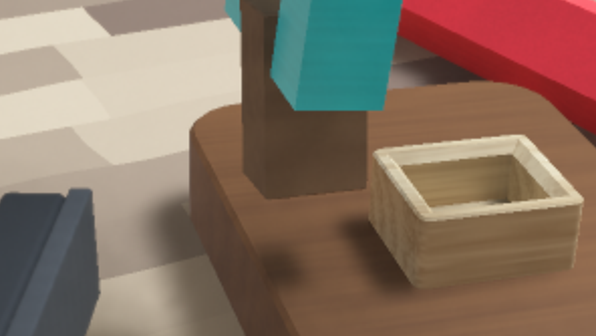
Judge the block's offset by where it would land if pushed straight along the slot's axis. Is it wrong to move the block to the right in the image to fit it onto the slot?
No
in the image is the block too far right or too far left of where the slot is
too far left
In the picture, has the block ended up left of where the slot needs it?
Yes
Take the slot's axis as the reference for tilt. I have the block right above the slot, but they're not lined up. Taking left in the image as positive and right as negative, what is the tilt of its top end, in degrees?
3°
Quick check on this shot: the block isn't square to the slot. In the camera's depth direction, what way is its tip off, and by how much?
Toward the camera, 8°
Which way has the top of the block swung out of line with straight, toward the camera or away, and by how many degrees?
Away from the camera, 8°
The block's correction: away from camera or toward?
Away from the camera.
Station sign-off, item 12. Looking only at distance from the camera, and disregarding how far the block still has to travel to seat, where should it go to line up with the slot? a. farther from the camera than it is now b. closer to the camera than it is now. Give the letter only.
a
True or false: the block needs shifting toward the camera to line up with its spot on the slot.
False
